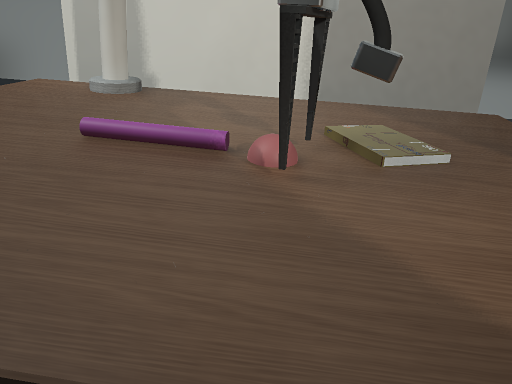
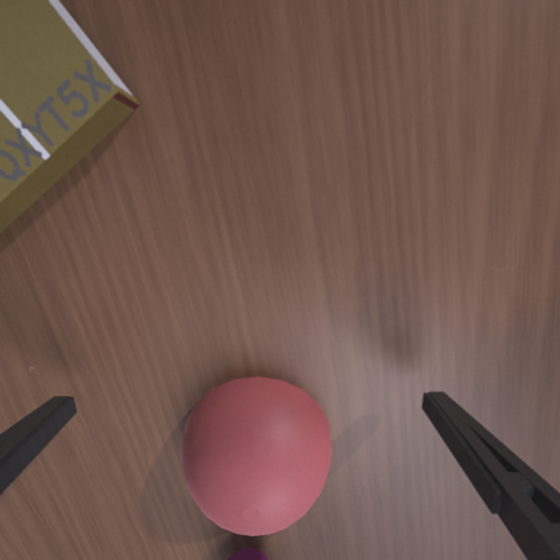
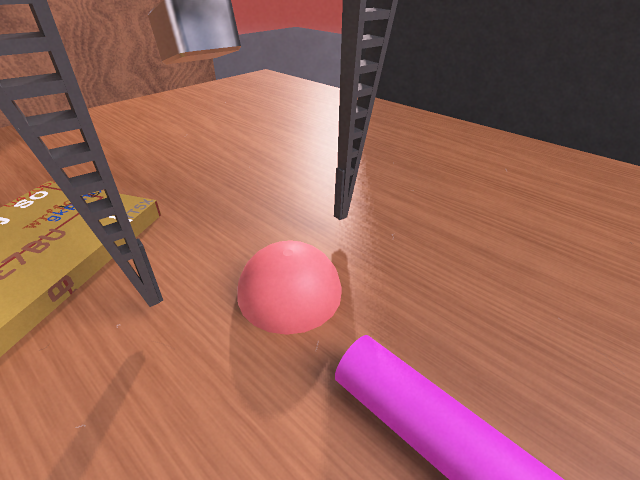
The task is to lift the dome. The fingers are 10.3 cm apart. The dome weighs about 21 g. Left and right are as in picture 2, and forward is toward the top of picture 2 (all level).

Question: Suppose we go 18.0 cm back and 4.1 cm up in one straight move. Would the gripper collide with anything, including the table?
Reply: No.
